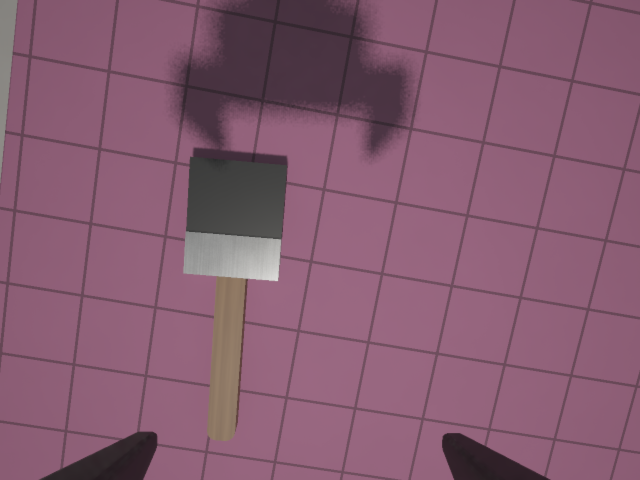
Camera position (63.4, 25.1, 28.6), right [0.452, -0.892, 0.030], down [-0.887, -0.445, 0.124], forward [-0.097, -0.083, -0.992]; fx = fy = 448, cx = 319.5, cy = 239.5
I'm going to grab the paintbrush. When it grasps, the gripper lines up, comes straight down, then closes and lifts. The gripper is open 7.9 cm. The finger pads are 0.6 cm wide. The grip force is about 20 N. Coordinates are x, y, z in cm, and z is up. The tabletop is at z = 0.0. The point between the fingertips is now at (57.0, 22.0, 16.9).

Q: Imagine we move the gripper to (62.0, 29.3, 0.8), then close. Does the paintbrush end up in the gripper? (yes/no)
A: yes
